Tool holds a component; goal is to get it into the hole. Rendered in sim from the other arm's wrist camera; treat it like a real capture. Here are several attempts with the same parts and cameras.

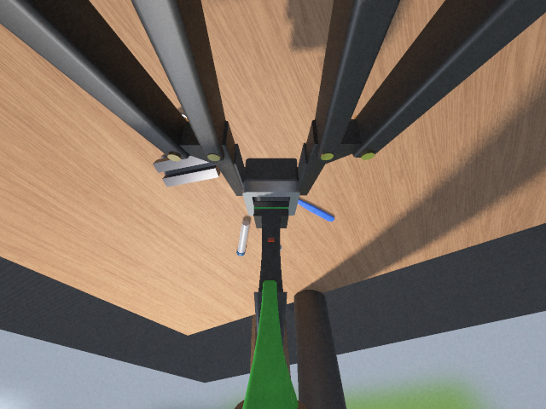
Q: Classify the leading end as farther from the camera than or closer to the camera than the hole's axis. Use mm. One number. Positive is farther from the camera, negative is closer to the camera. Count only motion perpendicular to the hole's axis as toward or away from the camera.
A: 0.0

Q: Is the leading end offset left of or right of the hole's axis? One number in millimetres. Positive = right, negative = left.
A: 0.0

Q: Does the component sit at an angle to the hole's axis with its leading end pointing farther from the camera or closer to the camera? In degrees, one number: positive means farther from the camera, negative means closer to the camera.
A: 0
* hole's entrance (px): [271, 205]
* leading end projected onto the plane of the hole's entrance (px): [271, 205]
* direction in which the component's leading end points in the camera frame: [0.01, -0.87, 0.49]
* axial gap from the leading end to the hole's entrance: 1.8 mm

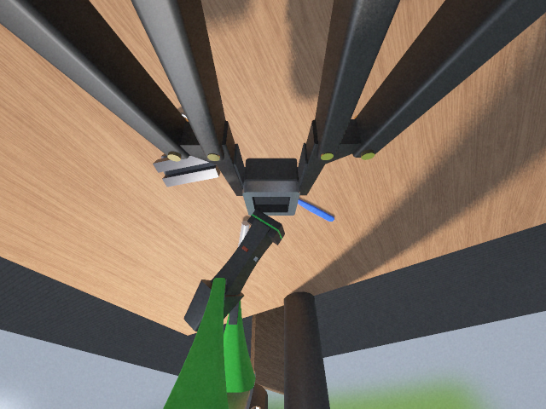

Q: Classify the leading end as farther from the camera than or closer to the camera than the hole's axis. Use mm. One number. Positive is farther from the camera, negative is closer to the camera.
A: +7.7

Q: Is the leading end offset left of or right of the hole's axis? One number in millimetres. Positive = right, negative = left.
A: +0.1

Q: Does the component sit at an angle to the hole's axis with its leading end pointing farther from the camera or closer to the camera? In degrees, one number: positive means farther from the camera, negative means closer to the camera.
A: -9
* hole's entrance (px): [271, 205]
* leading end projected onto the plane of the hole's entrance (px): [271, 211]
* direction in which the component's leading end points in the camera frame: [0.56, -0.78, 0.29]
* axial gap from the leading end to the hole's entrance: 6.9 mm

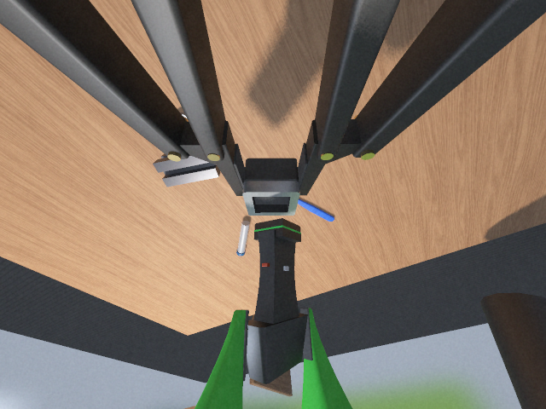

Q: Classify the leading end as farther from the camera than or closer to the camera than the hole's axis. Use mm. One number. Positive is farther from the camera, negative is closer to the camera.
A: +0.2

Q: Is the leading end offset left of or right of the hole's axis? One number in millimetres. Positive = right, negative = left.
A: +3.7

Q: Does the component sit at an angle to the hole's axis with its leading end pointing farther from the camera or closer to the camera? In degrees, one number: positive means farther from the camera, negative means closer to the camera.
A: -6
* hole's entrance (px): [271, 205]
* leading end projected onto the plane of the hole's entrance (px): [277, 205]
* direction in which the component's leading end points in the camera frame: [0.02, -0.91, 0.41]
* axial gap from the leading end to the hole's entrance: 11.7 mm

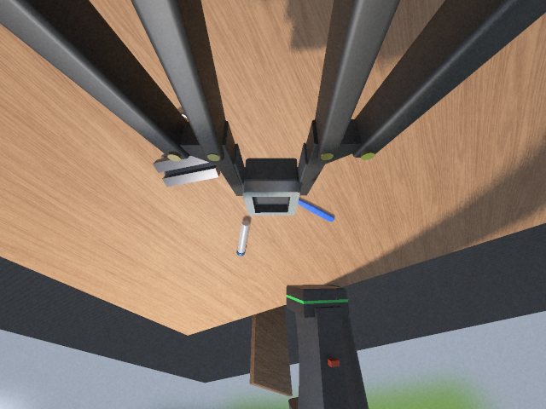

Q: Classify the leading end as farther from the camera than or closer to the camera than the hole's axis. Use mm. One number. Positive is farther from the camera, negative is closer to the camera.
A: -8.4

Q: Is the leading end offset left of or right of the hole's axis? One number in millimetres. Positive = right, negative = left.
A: +18.7

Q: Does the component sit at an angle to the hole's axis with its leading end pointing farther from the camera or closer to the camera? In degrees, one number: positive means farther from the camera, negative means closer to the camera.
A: -8
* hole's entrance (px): [271, 205]
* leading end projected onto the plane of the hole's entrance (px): [304, 196]
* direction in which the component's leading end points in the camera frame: [0.00, -0.93, 0.37]
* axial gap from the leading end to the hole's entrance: 43.0 mm

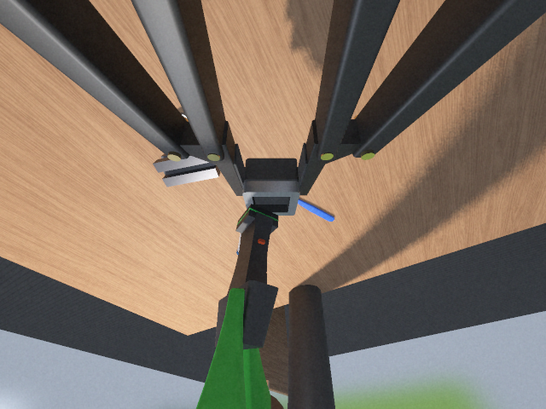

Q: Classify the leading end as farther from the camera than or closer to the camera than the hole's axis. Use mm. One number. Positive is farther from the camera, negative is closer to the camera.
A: +7.1

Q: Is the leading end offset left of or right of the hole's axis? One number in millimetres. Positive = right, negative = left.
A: -7.7

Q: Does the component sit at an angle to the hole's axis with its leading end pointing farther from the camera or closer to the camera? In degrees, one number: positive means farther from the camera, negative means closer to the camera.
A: +15
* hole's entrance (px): [271, 205]
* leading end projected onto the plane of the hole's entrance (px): [258, 210]
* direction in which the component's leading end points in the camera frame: [0.09, -0.71, 0.70]
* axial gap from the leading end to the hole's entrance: 4.5 mm

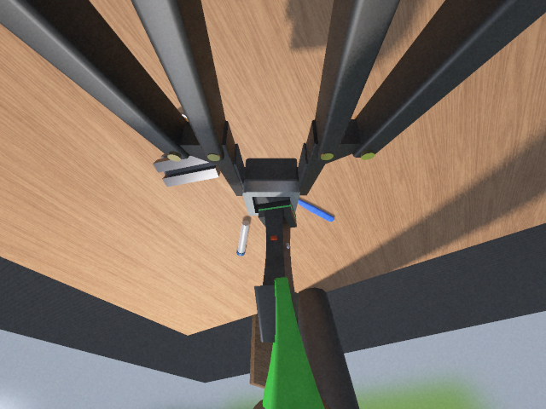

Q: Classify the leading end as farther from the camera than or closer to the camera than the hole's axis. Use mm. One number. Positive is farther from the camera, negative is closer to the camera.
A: +3.1

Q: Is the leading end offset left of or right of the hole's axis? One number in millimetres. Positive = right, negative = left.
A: +4.0

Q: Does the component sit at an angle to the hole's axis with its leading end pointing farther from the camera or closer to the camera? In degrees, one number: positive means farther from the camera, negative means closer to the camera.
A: +4
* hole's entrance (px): [271, 205]
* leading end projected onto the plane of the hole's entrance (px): [278, 207]
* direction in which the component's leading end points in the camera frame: [0.01, -0.83, 0.55]
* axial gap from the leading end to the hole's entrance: 0.8 mm
